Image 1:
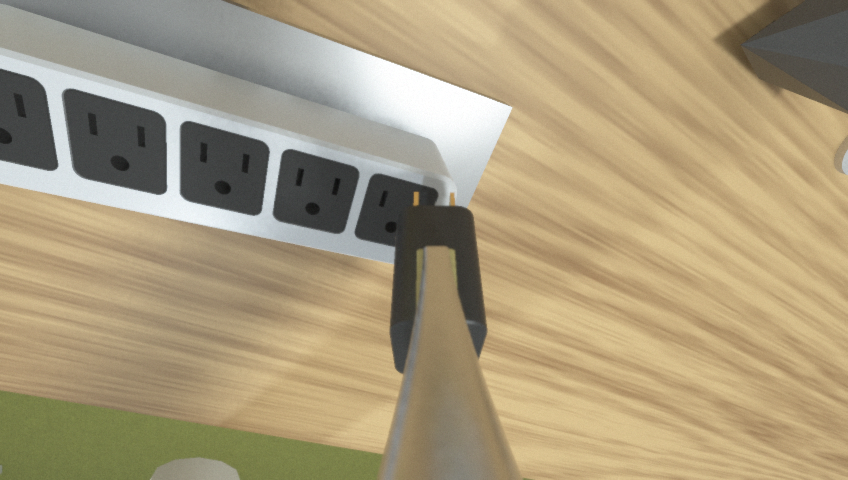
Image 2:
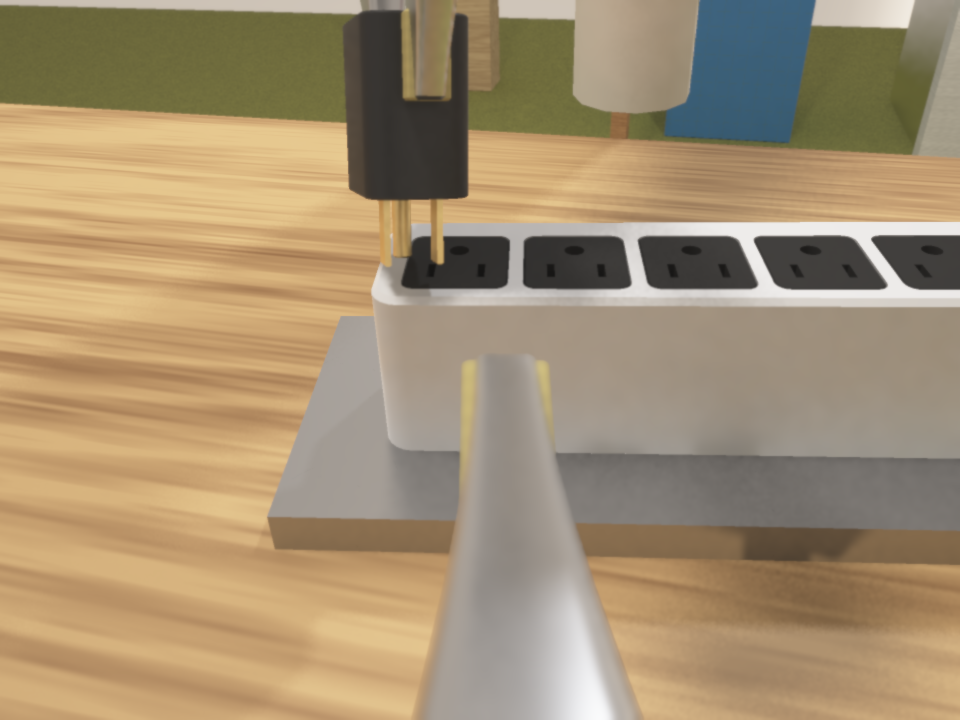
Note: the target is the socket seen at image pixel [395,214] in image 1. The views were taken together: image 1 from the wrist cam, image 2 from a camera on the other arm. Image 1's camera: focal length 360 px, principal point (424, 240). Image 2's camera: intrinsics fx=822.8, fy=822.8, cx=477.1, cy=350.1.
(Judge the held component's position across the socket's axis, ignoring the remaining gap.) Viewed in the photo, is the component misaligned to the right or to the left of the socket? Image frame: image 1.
Right

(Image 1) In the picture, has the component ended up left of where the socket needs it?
No

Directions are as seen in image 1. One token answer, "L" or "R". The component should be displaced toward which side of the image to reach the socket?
L

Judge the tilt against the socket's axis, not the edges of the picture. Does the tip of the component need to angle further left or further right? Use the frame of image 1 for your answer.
Further left

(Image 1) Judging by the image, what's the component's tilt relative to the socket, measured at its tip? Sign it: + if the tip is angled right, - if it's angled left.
10°

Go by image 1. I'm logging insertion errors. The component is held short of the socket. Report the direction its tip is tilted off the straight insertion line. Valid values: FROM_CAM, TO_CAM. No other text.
TO_CAM

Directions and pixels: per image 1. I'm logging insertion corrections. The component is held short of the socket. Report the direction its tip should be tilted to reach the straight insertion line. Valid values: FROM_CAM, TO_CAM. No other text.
FROM_CAM

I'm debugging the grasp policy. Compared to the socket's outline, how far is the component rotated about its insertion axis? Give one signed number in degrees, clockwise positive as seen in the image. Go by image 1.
-20°

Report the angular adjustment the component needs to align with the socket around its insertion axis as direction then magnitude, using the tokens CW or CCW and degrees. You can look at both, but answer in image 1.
CW 20

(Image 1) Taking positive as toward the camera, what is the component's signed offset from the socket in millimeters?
+2 mm

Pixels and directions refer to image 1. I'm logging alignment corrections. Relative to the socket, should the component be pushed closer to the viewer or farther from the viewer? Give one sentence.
It should be pushed farther from the viewer.

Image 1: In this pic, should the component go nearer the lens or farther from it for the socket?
Farther
